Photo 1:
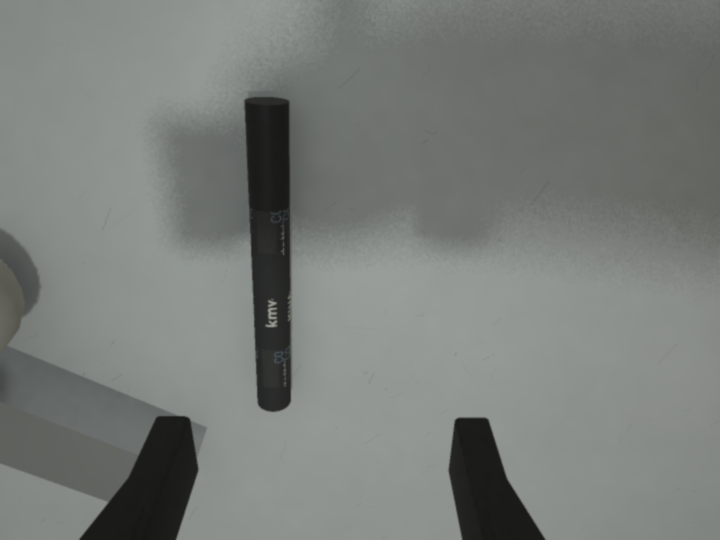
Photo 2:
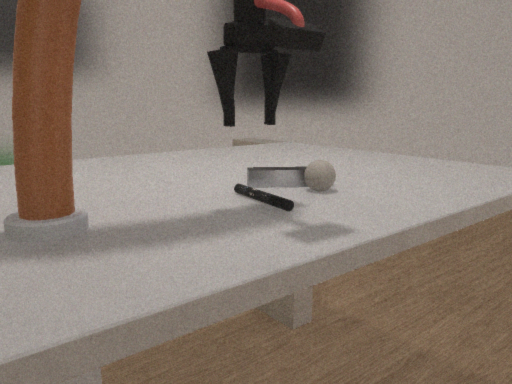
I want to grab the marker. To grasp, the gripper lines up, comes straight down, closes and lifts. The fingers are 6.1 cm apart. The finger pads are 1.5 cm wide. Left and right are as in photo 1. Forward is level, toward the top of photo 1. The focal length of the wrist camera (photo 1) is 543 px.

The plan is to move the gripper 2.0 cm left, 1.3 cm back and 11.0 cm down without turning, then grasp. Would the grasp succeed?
Yes.
